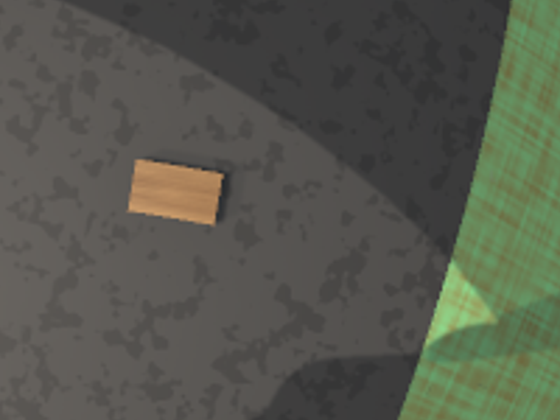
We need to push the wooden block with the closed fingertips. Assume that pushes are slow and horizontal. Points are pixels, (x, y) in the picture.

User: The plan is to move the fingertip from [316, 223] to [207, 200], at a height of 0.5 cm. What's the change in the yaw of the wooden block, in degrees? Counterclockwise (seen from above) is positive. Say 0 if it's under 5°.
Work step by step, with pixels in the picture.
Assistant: In the picture, it goes mostly left.
The center of mass is at [174, 192].
The push's line passes through the center of mass.
Pushing left, through the center of mass, slides it with almost no turn.
Answer: 0
